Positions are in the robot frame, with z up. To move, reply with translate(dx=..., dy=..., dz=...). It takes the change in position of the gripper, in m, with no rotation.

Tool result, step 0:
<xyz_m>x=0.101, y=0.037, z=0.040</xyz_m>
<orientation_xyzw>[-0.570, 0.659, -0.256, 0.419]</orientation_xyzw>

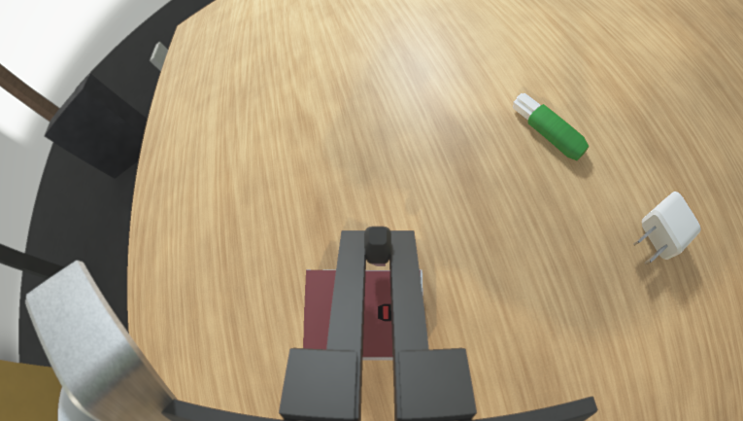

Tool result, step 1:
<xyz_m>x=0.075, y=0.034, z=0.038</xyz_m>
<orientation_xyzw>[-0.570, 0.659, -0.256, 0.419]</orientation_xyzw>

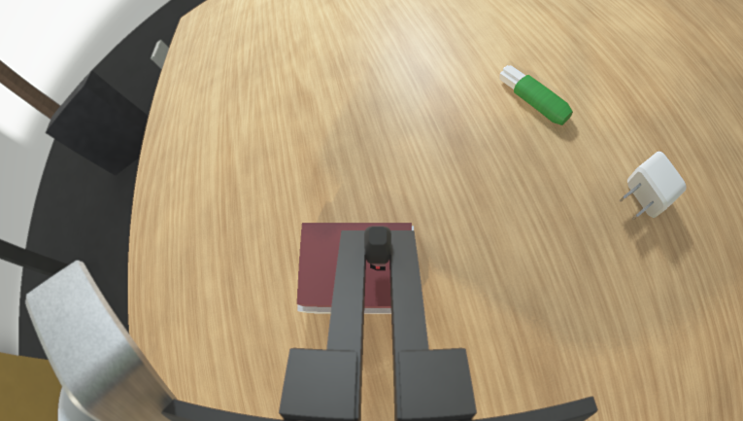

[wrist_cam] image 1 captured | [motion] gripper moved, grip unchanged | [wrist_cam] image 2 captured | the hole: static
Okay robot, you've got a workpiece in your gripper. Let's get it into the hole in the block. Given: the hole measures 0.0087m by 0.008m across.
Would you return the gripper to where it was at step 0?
translate(dx=0.026, dy=0.003, dz=0.002)
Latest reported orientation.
[-0.570, 0.659, -0.256, 0.419]
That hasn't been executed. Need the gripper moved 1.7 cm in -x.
translate(dx=-0.017, dy=0.000, dz=0.000)
